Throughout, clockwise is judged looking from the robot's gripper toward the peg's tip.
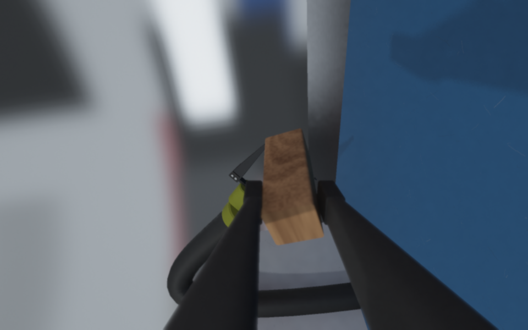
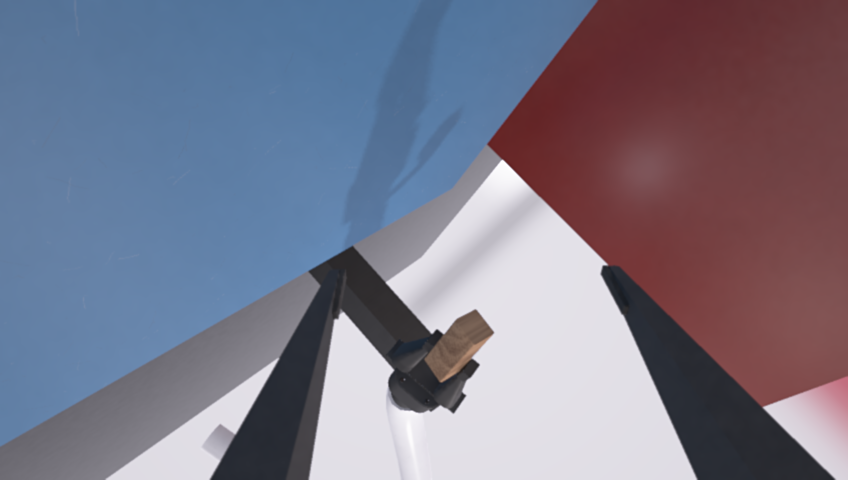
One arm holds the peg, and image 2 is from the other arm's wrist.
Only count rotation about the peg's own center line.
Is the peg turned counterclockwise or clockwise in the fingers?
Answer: counterclockwise
